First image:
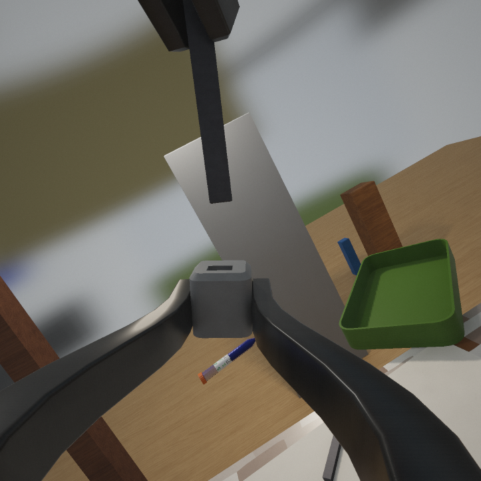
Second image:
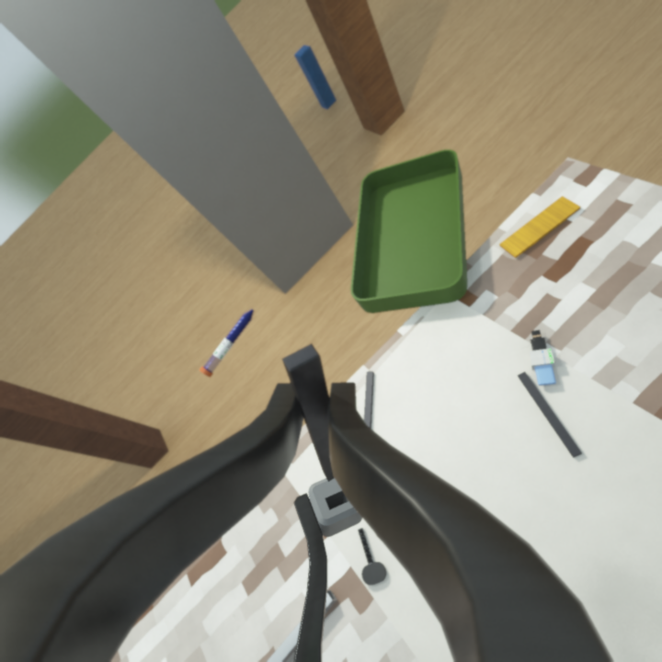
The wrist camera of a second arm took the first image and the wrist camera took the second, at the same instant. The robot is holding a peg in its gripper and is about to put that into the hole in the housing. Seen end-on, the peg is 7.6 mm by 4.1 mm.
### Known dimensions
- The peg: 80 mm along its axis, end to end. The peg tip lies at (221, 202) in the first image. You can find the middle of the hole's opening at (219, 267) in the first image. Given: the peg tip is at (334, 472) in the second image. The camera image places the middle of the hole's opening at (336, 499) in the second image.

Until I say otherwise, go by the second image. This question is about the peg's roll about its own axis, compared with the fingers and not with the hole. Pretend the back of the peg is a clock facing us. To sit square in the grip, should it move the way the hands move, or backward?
It should move the way the hands move, 30.5°.
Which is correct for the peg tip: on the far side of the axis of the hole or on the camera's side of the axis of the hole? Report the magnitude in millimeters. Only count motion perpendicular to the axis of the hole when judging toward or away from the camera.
4 mm to the far side
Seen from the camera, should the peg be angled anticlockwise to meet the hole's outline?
No
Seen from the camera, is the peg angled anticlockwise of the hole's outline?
Yes
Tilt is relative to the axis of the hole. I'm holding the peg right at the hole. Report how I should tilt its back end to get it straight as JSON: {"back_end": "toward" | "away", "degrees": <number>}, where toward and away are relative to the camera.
{"back_end": "away", "degrees": 1.9}
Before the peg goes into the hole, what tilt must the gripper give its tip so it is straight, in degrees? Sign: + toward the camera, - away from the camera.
+1.9°
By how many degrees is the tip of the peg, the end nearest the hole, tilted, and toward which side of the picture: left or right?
4.5° to the right
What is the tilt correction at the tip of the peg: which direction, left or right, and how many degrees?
Left, 4.5°
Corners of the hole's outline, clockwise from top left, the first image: (208, 265), (232, 265), (232, 270), (206, 270)
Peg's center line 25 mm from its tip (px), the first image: (211, 123)
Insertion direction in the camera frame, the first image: [0.02, 0.97, 0.23]
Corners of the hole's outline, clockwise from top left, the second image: (324, 498), (343, 489), (348, 501), (329, 510)
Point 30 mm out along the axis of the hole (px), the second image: (335, 474)
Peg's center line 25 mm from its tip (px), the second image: (327, 448)
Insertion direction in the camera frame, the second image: [0.02, 0.63, 0.78]
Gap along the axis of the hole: 22 mm
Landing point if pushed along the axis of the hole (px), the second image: (335, 490)
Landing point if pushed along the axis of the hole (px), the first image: (223, 264)
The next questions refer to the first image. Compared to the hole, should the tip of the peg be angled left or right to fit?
Left.
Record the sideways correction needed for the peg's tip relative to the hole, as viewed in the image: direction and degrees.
Left, 4.8°
